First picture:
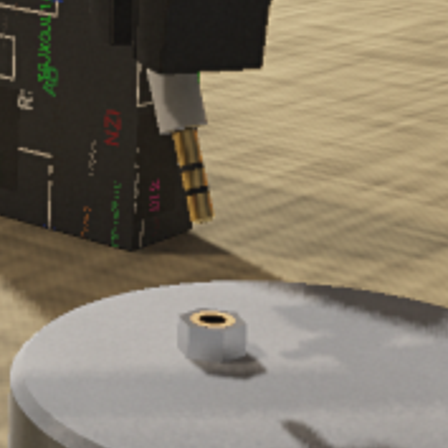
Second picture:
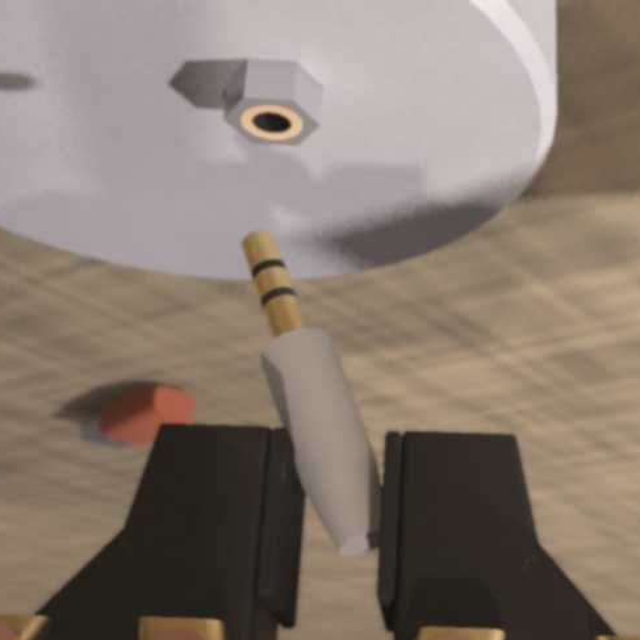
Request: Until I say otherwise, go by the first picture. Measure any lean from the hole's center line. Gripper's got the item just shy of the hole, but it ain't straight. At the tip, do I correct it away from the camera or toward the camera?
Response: Away
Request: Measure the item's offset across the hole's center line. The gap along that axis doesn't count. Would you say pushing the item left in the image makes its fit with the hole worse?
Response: Yes
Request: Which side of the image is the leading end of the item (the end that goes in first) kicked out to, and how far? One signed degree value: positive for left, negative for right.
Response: -15°
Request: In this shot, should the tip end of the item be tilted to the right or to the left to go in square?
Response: It should be tilted to the left.
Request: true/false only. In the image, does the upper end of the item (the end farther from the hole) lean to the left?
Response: true
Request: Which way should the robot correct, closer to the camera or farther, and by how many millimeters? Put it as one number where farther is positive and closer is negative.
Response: +1 mm
